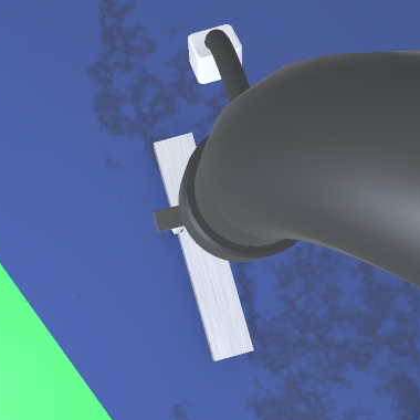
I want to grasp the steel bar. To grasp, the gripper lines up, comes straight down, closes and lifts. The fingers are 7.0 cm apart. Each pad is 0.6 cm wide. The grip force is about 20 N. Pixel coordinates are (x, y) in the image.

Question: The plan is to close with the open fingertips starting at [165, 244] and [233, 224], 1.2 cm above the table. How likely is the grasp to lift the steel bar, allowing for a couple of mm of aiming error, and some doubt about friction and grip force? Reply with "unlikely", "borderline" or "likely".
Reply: borderline
